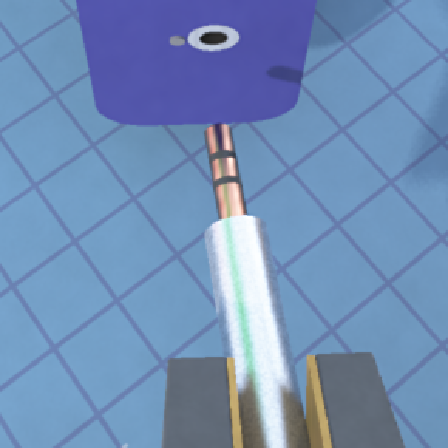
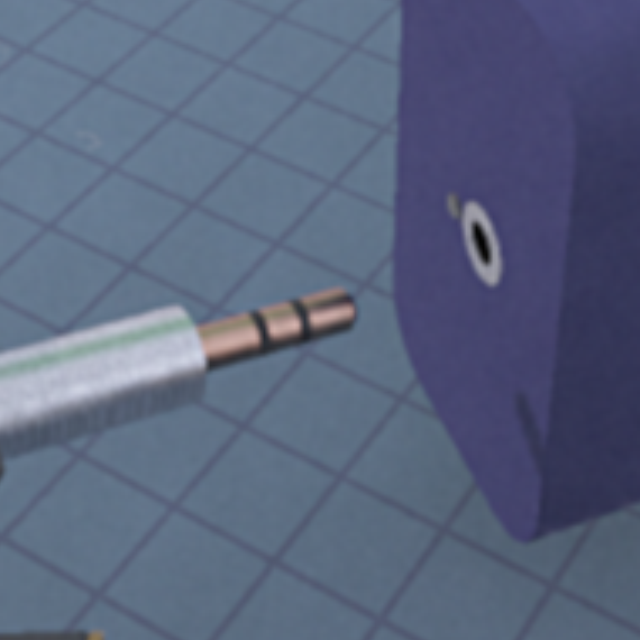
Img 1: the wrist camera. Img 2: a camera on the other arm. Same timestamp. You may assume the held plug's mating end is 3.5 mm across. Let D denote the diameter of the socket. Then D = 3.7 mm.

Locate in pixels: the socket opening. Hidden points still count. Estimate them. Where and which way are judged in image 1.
[213, 38]
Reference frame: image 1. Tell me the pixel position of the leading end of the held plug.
[217, 128]
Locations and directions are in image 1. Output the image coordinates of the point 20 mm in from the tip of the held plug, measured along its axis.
[244, 279]
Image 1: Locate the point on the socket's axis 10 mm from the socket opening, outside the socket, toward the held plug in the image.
[217, 108]
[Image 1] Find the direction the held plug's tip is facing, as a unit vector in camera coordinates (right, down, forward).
[-0.12, -0.75, 0.65]
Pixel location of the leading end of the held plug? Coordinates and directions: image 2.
[349, 307]
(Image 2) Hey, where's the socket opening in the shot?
[482, 243]
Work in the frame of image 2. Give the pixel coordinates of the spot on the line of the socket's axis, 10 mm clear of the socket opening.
[365, 277]
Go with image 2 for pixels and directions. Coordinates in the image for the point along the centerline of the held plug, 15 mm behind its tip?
[173, 357]
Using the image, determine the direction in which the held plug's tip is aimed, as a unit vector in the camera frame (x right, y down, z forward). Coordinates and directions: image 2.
[0.87, -0.14, 0.48]
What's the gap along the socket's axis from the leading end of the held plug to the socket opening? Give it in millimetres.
11 mm
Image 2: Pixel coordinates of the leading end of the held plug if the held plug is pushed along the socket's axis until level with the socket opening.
[479, 268]
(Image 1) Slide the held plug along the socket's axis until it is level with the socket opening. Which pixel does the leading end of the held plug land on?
[212, 48]
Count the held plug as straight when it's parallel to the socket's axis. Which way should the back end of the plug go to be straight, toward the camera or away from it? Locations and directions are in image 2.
Away from the camera, by 9°.
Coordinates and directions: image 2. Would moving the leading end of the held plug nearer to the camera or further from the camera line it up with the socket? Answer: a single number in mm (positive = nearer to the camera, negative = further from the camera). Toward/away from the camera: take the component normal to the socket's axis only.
2
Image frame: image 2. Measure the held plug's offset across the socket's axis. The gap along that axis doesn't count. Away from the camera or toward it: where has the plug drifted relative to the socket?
Away from it
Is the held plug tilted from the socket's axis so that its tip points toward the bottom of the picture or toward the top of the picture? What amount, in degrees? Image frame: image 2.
1° down
